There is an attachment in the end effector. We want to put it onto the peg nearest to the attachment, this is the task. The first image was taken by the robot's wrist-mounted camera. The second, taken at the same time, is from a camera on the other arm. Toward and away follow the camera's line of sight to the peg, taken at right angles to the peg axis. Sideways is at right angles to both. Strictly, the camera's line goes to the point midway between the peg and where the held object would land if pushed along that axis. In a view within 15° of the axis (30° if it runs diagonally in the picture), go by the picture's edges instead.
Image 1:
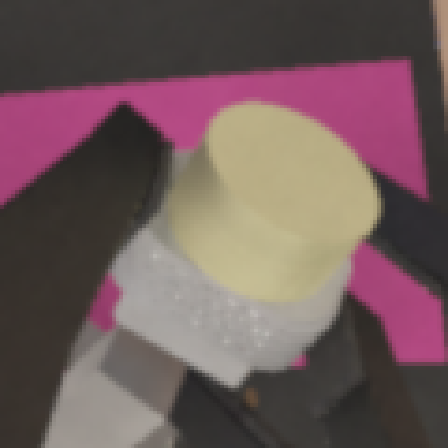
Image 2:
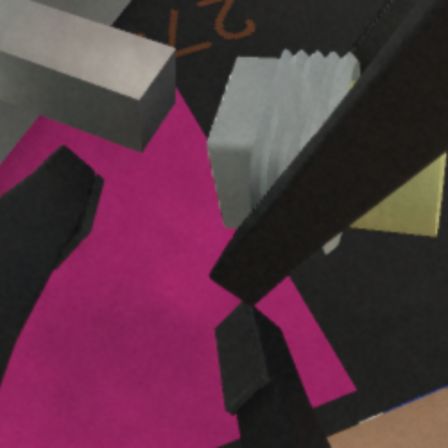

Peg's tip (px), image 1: (144, 367)
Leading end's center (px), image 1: (197, 304)
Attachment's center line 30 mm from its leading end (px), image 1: (270, 205)
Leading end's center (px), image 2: (231, 142)
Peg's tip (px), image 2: (158, 101)
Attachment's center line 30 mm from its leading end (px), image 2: (392, 155)
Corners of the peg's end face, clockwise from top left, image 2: (175, 48), (175, 102), (141, 153), (139, 99)
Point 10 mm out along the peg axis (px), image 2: (205, 118)
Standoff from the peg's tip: 15 mm
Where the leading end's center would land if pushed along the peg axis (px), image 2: (160, 116)
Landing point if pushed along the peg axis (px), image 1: (149, 349)
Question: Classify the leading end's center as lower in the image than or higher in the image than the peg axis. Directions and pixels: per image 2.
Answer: Lower
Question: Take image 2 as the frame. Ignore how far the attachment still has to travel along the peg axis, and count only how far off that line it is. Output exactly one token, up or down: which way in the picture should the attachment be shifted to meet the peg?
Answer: up
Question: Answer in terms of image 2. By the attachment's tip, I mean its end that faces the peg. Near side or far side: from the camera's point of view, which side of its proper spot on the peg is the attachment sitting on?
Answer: Far side
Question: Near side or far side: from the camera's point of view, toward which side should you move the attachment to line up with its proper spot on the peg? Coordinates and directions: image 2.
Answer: Near side
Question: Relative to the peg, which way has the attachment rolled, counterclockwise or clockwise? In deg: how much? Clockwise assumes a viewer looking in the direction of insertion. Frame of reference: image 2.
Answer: 0°
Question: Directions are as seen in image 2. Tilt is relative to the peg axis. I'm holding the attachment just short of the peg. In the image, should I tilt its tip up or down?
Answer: Up
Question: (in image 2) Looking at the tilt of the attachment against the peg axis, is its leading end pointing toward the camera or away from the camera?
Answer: Away
